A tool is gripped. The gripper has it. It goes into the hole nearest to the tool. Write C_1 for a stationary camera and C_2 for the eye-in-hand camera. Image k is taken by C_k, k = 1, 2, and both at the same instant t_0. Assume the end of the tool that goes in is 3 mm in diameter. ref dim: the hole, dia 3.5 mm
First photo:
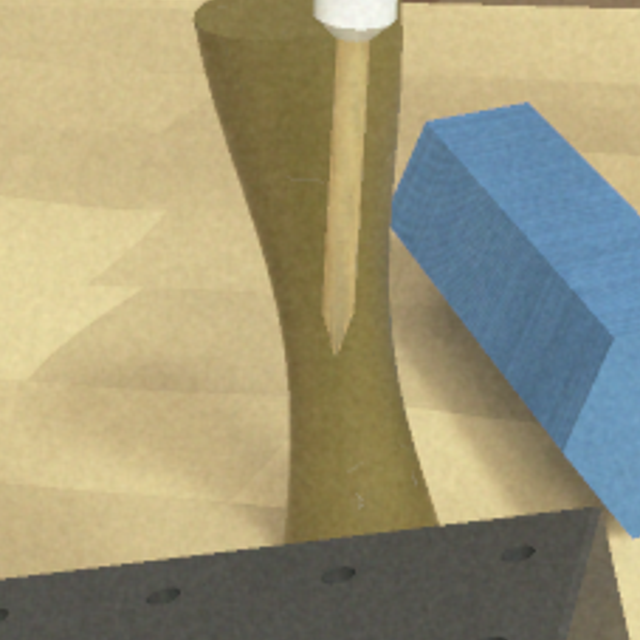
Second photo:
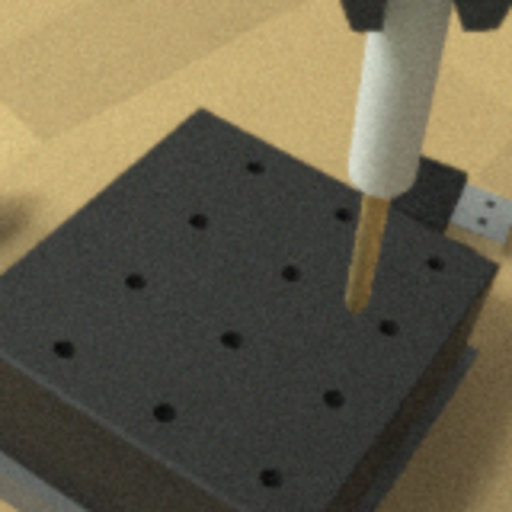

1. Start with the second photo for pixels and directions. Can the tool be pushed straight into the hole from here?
Not yet. Tilt the tool's tail end 4° right and 16° away from the camera, pivoting on its tip. Shift the tool 1.4 mm right and 4.9 mm away from the camera. Then slide it straight in.
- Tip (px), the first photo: (335,353)
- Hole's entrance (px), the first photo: (338,575)
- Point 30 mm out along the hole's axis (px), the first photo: (269,297)
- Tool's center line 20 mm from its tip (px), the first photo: (346,159)
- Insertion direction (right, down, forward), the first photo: [0.20, 0.92, 0.33]
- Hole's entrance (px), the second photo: (334,398)
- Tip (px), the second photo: (353,315)
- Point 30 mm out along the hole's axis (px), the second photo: (383,261)
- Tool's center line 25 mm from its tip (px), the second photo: (373,214)
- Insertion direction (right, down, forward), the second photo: [-0.14, 0.80, 0.58]
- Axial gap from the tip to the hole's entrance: 23.4 mm
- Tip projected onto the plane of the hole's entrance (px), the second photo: (317,419)
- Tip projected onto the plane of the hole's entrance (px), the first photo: (388,570)
